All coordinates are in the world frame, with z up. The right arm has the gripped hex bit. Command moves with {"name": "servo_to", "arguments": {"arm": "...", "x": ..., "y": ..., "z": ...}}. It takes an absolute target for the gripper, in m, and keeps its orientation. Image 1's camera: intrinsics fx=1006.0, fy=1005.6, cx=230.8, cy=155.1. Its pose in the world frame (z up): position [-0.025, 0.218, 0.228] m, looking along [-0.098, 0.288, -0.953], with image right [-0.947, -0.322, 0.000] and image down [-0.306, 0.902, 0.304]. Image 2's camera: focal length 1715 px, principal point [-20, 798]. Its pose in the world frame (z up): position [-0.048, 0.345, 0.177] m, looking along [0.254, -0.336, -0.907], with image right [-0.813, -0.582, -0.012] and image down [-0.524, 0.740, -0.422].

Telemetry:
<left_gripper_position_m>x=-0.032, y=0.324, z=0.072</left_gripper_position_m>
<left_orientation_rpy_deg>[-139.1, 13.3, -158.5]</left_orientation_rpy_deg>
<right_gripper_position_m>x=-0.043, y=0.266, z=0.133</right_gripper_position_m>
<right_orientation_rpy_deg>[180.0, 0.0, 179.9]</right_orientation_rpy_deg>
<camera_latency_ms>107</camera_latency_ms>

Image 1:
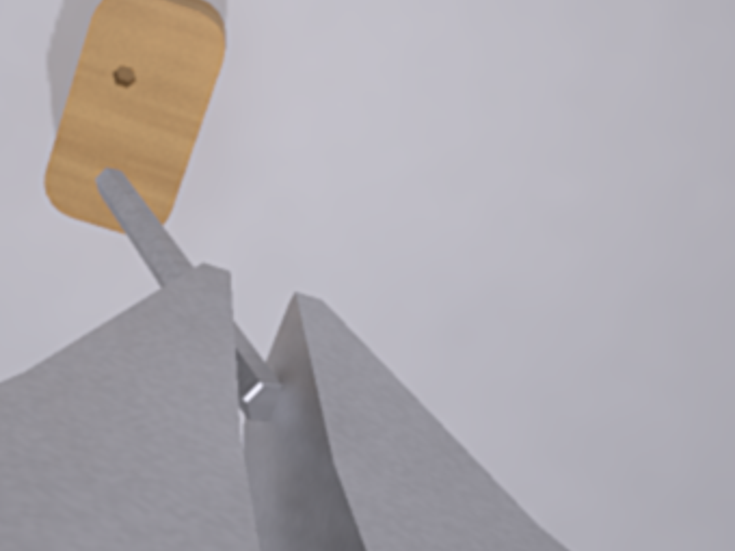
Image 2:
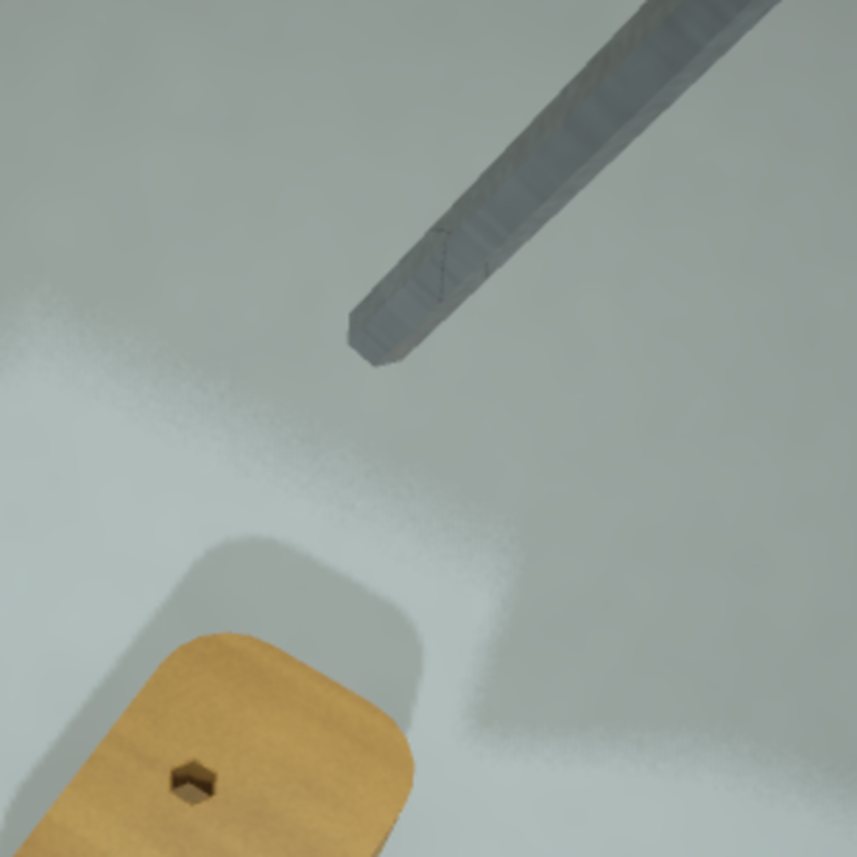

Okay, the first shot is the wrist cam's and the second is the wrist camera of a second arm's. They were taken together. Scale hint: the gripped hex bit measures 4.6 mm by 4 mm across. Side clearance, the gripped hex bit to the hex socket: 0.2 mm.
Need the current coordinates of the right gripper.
x=-0.043, y=0.266, z=0.133
